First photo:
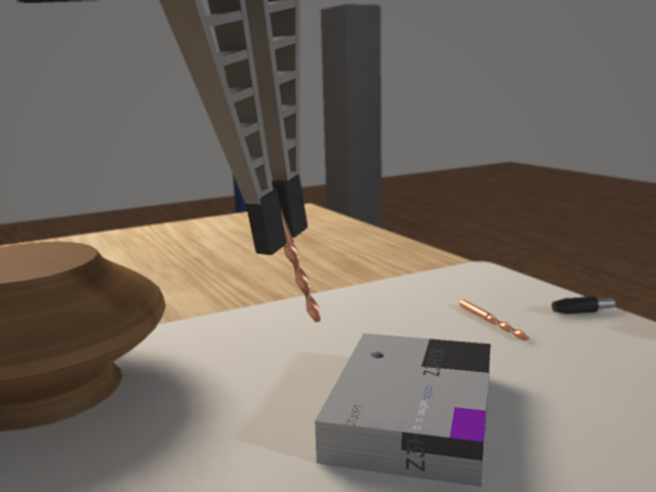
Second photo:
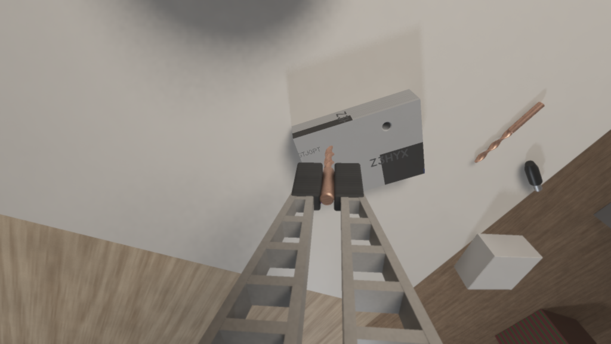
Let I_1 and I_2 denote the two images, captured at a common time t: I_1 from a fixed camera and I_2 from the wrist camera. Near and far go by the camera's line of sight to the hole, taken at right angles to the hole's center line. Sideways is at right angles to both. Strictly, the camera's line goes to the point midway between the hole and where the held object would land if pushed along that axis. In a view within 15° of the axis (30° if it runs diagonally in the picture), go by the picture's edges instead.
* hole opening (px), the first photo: (378, 354)
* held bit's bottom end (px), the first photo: (317, 320)
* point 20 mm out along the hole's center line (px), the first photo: (377, 311)
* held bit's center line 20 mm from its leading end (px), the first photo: (298, 271)
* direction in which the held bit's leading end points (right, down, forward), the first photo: [0.33, 0.90, 0.28]
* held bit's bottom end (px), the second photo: (330, 149)
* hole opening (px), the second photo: (386, 126)
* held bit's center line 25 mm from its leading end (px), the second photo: (328, 166)
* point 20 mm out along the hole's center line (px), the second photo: (398, 142)
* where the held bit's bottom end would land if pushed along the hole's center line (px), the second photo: (322, 123)
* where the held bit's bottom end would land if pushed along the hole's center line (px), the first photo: (319, 393)
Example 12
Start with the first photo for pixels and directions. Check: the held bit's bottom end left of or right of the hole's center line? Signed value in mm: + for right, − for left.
-24
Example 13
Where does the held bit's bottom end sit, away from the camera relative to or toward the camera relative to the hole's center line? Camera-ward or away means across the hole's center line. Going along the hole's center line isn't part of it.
toward
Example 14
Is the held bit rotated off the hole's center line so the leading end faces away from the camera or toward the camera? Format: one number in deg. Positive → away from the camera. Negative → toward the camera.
2
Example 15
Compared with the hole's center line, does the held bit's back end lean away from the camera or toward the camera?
toward
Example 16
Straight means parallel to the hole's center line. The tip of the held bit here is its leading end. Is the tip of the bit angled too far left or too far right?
Too far right
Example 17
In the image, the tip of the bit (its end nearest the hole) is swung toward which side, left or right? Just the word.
right
